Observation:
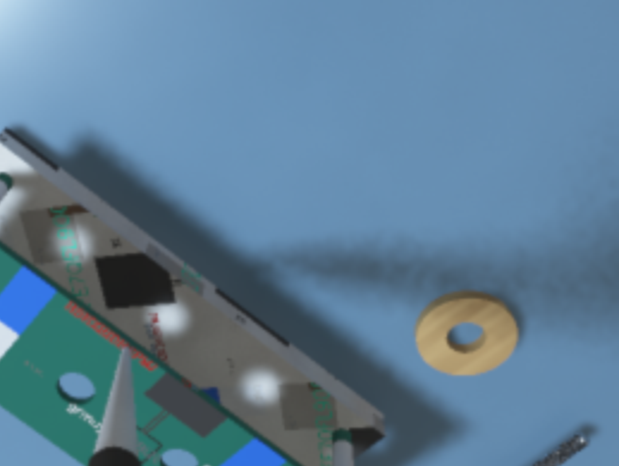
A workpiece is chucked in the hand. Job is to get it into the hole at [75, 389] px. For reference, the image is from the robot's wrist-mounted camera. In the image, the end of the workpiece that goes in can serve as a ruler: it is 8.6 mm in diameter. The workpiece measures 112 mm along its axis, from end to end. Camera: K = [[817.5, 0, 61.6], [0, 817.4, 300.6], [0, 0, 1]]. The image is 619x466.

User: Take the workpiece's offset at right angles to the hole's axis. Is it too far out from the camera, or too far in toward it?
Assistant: Too far in toward the camera, 16 mm.
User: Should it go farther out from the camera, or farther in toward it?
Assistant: Farther out from the camera, 16 mm.
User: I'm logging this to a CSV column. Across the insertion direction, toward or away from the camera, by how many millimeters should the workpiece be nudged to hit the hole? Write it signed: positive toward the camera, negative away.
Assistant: -16
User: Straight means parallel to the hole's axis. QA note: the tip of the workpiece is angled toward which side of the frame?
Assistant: Left
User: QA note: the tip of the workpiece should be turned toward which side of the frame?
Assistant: Right
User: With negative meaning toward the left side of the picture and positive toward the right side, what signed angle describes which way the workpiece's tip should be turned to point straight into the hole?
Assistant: +8.0°
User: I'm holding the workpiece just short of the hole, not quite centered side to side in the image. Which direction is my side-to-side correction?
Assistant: Leftward.
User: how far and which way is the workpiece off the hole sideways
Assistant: 8 mm right
